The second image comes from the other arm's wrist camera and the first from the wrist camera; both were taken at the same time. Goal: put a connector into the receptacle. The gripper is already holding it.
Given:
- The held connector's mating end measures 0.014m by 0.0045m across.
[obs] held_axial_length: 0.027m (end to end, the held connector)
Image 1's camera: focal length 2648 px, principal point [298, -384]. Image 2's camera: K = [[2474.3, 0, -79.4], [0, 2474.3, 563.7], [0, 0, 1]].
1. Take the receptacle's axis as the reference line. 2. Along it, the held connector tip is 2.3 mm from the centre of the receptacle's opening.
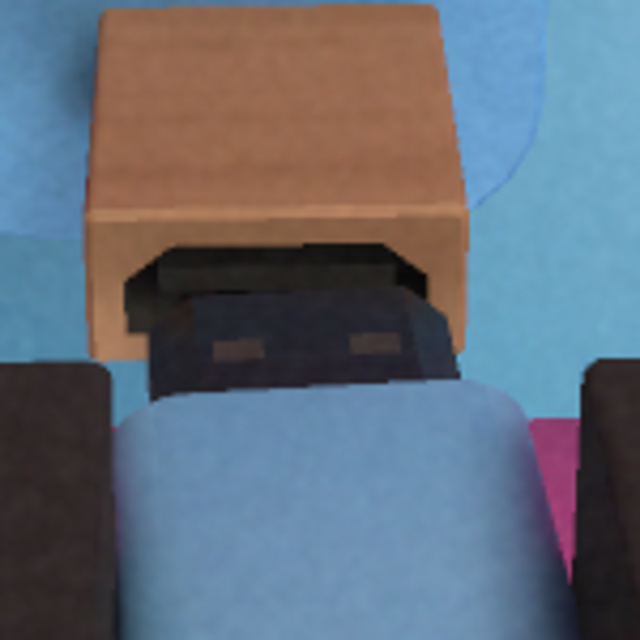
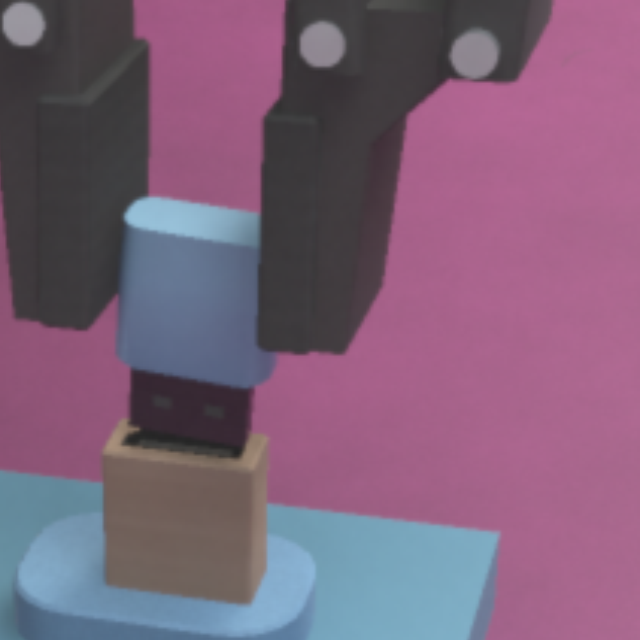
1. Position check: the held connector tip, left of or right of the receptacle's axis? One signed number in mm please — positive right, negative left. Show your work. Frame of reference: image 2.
Tip at [190, 428], receptacle at [184, 442]
Gap along the axis ≈ 2.3 mm
Pushed straight in, it lands at [191, 445]
Its miss has a component of 6.1 px right
Scale that way ≈ 8.56 px/mm
Offset = 6.1 / 8.56 = 0.7 mm
=> +0.7

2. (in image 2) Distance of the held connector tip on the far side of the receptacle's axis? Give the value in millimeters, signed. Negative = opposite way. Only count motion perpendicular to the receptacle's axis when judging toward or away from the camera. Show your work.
Image 2: tip at [190, 428], receptacle at [184, 442]
Image 1: tip at [296, 327], receptacle at [276, 288]
Let g be the gap along the axis, d the offset away from image 2's camera, and s the offset to the right in image 2
s ≈ 0.7 mm
In image 2 it looks 1.6 mm out along the axis: 0.87 g + 0.5 d = 1.6
In image 1 it looks 1.8 mm out along the axis: 0.59 g - 0.79 d - 0.19 s = 1.8
Solving: g = 2.3 mm, d = -0.8 mm
=> -0.8

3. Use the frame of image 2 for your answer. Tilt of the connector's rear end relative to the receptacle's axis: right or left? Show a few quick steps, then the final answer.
Tip at [190, 428]
20 mm back along its center line: [201, 276]
If it were straight, that would be at [190, 273]
The difference has a component of 11.5 px right
At about 8.96 px/mm, that's 11.5 / 8.96 = 1.3 mm
Its rear end leans asin(1.3 / 20) = 4° that way, so its tip points left
=> right

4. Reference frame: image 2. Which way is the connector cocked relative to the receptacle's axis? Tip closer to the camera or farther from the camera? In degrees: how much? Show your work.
If it were straight, the connector would be seen about 61° from end-on
It's seen about 58° from end-on
Its rear end leans 61 - 58 = 3° closer to the camera, so its tip points farther from the camera
=> farther, 3°
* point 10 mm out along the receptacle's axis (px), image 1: [281, 427]
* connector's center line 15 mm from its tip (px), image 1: [332, 556]
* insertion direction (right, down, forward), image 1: [-0.03, -0.37, 0.93]
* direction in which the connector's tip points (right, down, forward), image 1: [-0.10, -0.39, 0.92]
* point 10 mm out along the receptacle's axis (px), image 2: [184, 366]
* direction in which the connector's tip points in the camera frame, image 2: [0.00, 0.82, 0.57]
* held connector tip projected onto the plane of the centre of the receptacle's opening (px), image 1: [295, 297]
